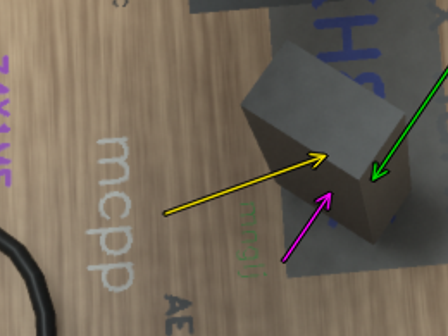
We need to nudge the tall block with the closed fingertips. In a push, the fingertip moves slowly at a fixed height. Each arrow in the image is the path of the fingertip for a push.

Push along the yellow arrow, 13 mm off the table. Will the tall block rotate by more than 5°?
Yes

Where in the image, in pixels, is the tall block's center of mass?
(334, 151)

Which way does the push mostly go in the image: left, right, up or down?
right
